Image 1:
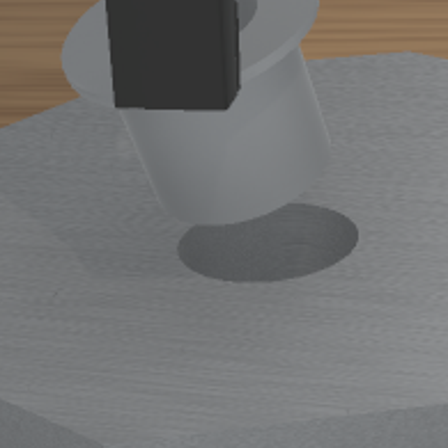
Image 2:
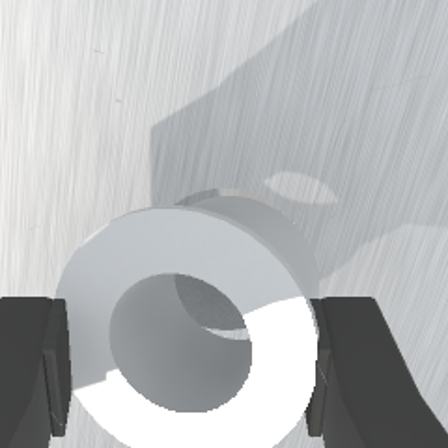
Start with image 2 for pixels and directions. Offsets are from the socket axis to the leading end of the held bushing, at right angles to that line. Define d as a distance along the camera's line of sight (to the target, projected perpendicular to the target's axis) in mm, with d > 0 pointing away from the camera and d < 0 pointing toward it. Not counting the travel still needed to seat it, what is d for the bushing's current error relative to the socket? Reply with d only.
-4
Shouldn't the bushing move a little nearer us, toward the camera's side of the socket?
No
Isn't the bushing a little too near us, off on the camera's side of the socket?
Yes
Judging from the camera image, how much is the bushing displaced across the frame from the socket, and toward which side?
2 mm toward the right
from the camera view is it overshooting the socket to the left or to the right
to the right
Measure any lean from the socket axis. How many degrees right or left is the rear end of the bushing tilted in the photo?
15° left.
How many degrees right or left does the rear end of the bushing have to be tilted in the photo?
15° right.
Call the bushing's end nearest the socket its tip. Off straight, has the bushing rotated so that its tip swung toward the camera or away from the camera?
Away from the camera
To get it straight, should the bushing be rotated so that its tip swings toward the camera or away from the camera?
Toward the camera
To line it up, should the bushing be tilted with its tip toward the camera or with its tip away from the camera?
Tilt it 9° with its tip toward the camera.
